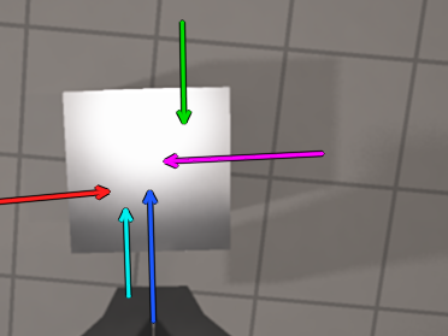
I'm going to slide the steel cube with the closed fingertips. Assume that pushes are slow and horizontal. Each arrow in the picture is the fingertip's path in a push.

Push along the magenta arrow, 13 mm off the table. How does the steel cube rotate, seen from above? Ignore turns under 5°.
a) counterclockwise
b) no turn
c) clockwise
b
